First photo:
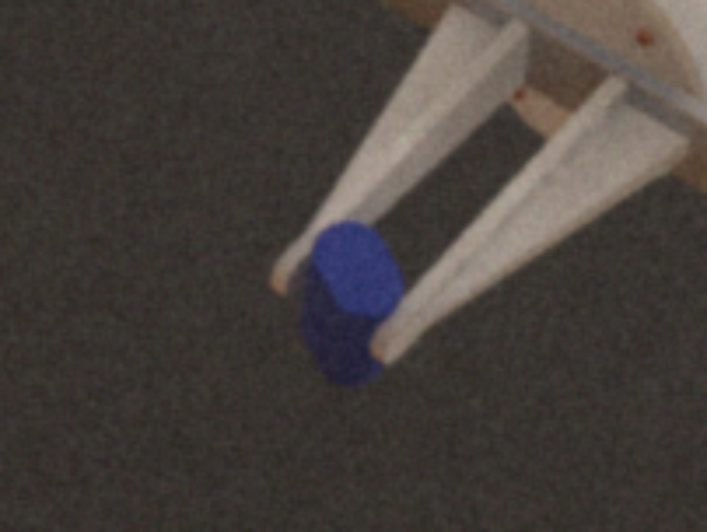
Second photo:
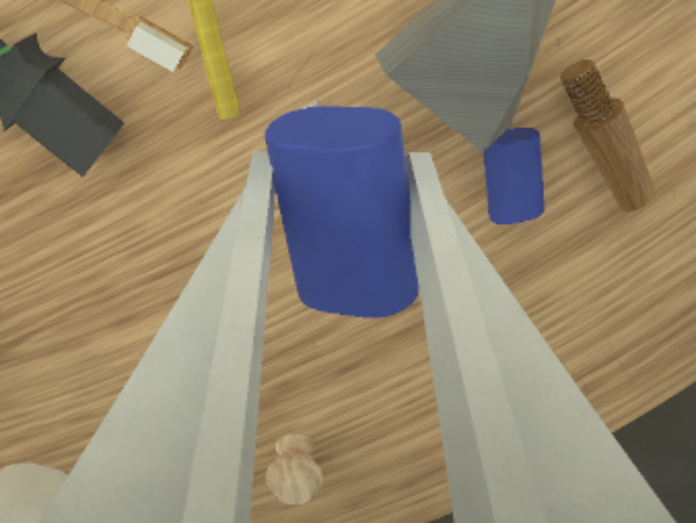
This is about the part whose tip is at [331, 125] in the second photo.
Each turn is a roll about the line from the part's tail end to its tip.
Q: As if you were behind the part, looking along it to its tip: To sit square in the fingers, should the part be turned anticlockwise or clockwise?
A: Clockwise

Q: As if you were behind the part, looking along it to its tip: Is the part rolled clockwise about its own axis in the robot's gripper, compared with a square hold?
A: No

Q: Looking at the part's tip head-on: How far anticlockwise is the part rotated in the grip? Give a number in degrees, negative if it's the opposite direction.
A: -23

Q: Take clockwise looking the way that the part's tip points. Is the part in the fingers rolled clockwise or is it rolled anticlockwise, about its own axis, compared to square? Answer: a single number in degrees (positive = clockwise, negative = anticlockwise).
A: -23

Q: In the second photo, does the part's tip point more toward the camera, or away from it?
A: Toward
